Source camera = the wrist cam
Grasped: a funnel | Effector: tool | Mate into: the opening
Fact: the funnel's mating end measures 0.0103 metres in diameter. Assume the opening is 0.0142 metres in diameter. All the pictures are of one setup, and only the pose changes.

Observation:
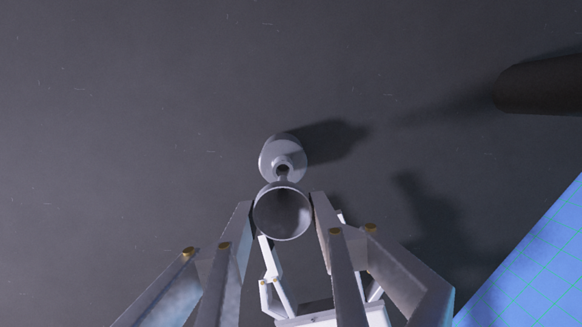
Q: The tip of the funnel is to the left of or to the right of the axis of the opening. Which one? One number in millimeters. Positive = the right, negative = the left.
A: -0.1
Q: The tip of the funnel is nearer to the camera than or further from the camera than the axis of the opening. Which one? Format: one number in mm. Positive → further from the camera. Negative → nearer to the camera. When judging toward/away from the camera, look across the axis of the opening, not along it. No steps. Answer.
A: -1.8
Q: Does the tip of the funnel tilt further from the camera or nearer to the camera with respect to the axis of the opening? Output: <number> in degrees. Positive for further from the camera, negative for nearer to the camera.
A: 0
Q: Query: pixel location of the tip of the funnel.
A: (282, 179)

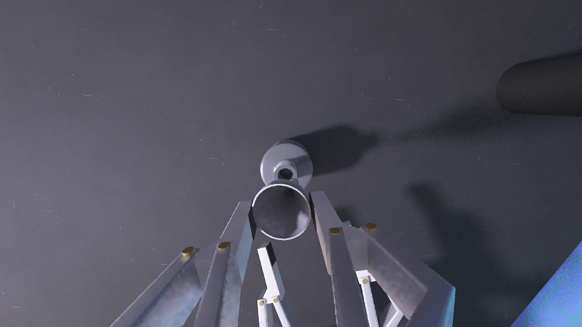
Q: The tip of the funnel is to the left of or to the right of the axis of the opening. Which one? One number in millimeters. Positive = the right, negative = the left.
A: +7.8
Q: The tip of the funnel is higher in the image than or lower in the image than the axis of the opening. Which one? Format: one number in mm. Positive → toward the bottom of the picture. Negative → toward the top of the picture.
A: +3.0
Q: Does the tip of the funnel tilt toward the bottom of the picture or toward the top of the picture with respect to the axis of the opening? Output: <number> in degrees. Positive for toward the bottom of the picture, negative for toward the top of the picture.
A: -1
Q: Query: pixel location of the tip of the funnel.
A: (294, 182)

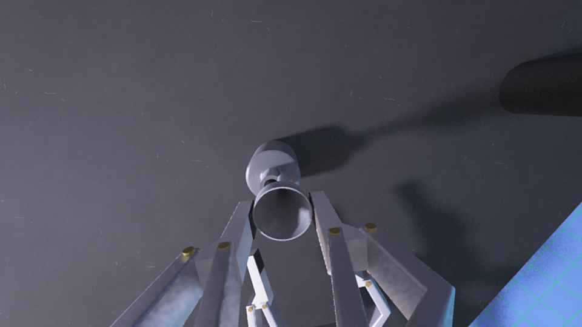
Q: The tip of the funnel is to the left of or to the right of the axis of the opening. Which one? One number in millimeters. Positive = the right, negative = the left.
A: +8.6
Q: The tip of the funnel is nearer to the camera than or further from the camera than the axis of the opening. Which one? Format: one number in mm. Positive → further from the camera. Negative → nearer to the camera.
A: -8.9
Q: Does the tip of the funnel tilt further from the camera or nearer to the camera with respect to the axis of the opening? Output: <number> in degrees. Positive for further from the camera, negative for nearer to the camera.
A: -1
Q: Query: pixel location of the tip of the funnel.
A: (282, 178)

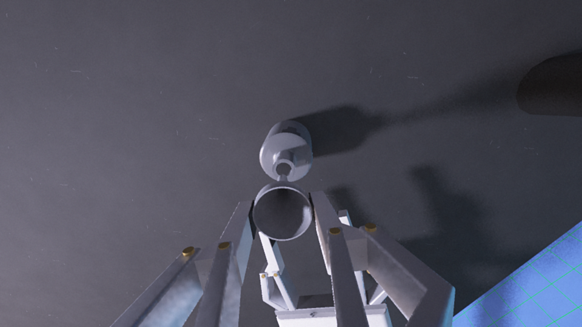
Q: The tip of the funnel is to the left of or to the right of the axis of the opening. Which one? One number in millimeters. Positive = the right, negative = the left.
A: +0.5
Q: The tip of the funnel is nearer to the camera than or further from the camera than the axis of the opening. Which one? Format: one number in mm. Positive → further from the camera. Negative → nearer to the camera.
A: +2.8
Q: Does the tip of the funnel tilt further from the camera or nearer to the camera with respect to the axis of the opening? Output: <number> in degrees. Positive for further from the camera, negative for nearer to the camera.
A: +9
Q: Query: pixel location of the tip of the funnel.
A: (282, 179)

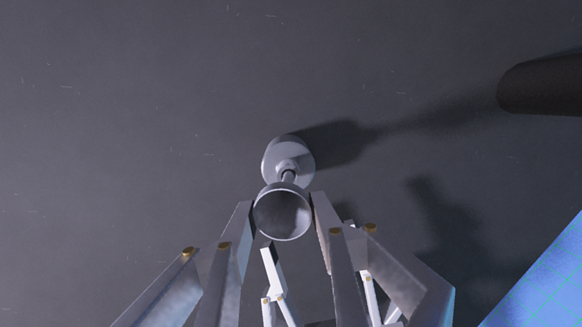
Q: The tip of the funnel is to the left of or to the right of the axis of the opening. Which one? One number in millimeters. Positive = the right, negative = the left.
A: -0.3
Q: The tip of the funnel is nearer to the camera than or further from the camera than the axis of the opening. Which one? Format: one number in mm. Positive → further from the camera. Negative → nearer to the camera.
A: -2.6
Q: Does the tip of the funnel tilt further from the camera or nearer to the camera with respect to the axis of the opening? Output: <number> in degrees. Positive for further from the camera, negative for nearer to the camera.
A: -4
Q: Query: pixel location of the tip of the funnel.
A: (288, 175)

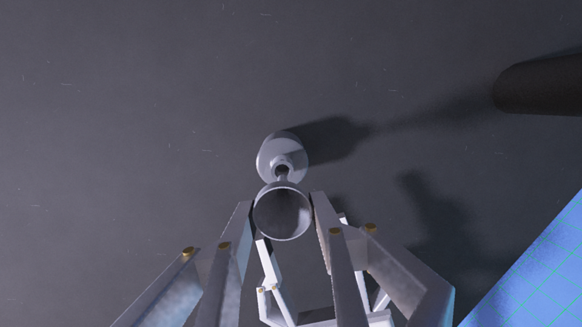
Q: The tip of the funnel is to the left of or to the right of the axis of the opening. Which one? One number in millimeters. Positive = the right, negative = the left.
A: +0.4
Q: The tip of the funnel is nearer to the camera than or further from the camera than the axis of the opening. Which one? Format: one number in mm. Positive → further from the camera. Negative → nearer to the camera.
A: +1.9
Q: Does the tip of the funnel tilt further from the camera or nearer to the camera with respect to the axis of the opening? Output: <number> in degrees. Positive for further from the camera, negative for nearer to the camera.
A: 0
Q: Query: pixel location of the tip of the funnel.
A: (282, 179)

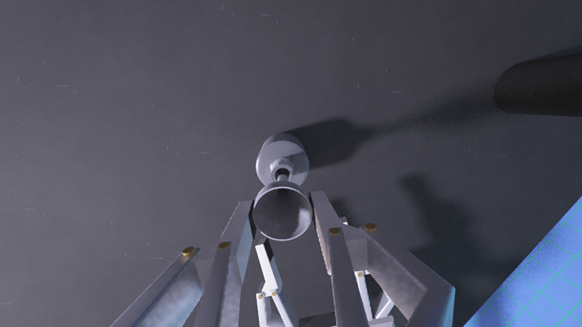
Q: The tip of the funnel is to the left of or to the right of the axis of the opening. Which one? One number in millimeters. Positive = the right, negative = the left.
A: 0.0
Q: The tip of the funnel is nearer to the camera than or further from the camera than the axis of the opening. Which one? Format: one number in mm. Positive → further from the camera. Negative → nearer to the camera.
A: 0.0
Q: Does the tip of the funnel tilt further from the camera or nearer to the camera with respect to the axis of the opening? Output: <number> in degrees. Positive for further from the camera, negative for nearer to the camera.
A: 0
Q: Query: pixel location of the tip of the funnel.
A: (282, 179)
